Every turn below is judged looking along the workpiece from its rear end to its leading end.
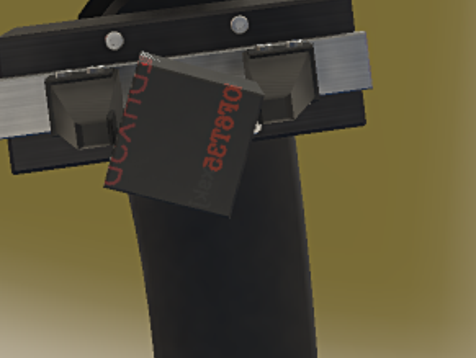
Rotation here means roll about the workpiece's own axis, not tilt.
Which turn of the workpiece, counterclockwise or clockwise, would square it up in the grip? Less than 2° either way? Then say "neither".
clockwise

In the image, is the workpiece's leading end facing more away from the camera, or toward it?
toward

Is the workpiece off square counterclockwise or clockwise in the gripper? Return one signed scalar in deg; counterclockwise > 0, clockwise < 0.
23
